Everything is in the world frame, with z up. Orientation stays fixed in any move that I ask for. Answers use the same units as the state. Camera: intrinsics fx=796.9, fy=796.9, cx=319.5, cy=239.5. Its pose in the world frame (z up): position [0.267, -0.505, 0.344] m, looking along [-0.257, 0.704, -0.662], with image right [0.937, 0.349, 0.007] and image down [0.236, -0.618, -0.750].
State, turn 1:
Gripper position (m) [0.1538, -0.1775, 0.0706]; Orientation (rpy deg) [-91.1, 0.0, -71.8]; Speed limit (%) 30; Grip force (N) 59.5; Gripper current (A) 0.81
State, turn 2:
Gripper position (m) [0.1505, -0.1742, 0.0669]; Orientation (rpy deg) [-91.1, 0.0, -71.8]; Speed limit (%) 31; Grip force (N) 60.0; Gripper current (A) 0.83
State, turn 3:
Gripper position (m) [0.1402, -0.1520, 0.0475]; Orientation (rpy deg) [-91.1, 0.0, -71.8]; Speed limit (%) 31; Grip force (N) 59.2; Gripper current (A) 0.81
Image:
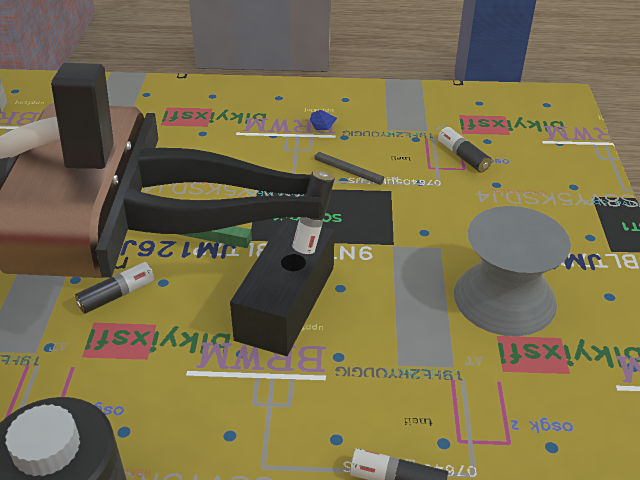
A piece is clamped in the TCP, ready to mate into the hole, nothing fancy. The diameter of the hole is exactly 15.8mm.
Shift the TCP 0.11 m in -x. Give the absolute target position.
[0.0302, -0.1520, 0.0475]

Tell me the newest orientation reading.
[-91.1, 0.0, -71.8]

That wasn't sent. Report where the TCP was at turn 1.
[0.1538, -0.1775, 0.0706]
